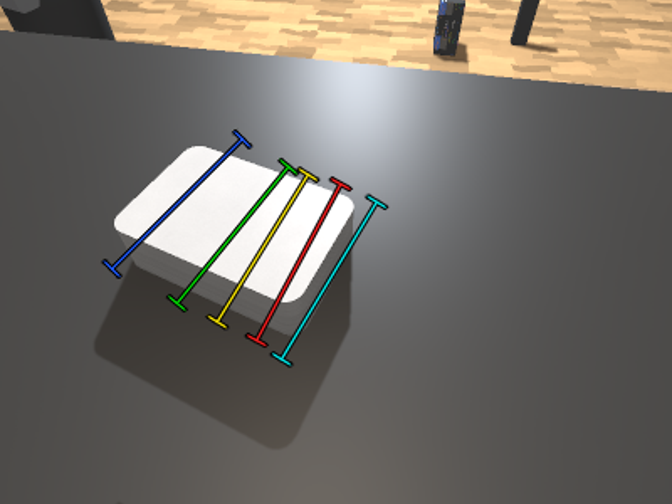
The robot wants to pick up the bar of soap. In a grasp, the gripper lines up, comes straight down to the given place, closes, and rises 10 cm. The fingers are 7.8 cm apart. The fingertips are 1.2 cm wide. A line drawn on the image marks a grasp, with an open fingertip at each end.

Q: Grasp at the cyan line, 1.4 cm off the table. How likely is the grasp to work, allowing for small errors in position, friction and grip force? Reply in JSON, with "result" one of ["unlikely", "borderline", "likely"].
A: {"result": "unlikely"}
